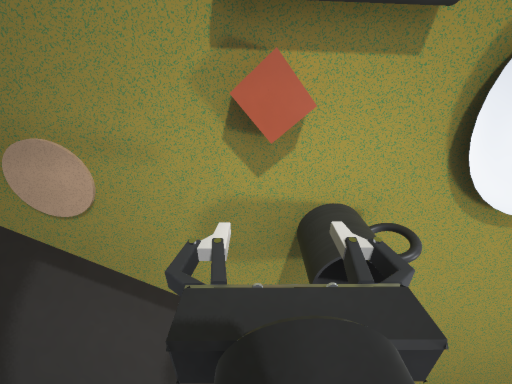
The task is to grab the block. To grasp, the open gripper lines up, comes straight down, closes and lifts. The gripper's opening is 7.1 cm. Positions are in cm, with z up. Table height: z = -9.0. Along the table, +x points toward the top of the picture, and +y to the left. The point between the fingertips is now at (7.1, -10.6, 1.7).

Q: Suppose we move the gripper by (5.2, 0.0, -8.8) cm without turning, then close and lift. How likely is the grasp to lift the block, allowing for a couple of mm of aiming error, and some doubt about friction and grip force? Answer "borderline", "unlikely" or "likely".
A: unlikely

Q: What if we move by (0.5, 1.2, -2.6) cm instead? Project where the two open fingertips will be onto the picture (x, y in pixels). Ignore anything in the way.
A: (218, 204) and (306, 203)

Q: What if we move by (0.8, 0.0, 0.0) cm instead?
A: (230, 218) and (331, 218)

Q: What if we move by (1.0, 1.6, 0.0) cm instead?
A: (206, 216) and (308, 216)

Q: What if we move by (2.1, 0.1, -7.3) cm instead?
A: (236, 165) and (309, 165)
